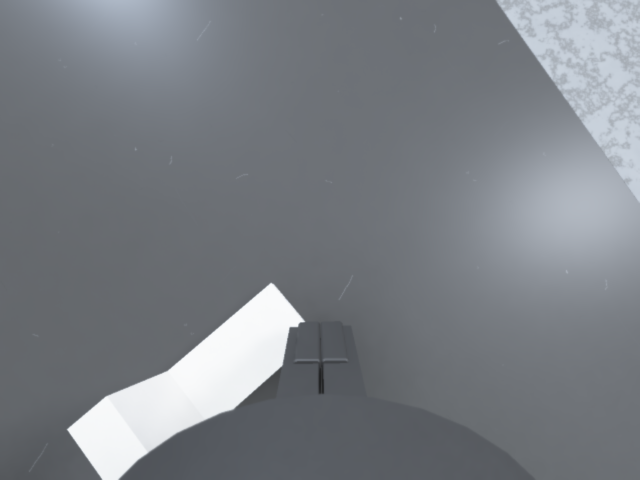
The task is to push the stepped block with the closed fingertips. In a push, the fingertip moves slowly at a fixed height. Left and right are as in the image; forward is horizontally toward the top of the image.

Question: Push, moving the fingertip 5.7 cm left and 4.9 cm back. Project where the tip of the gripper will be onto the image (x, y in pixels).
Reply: (179, 463)

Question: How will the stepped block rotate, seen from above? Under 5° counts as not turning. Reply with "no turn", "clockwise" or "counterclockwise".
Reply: clockwise

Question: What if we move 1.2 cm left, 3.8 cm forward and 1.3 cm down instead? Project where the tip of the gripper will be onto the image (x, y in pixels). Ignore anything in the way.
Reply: (294, 252)

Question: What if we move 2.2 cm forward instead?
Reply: (320, 287)
